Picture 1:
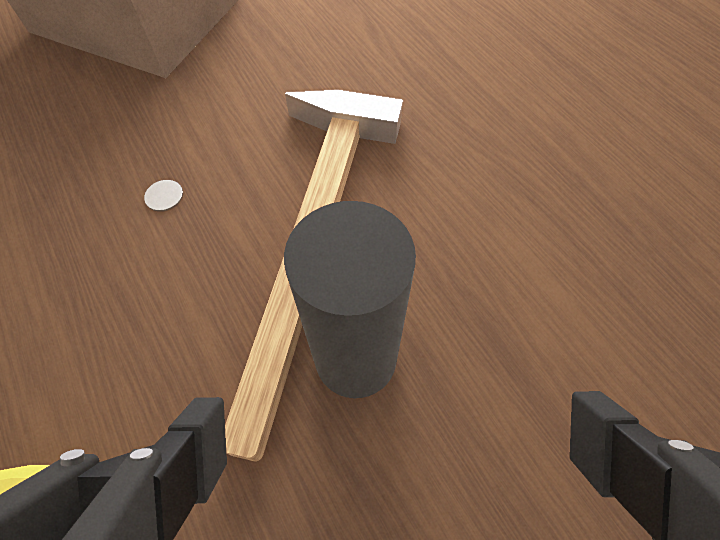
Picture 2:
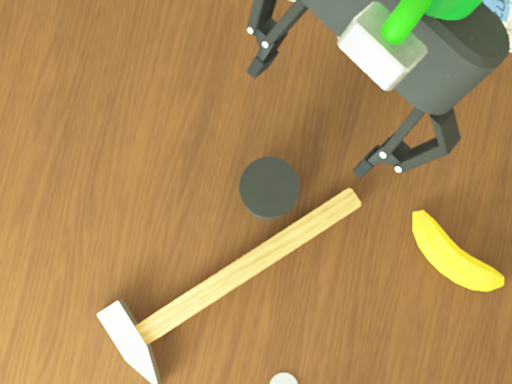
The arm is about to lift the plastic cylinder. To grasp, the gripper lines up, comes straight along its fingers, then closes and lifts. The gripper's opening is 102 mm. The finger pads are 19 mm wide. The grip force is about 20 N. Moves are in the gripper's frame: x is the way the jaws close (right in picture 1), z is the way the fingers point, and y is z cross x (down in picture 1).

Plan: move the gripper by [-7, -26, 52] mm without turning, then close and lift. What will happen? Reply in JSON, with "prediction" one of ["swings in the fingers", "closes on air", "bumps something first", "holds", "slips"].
{"prediction": "holds"}
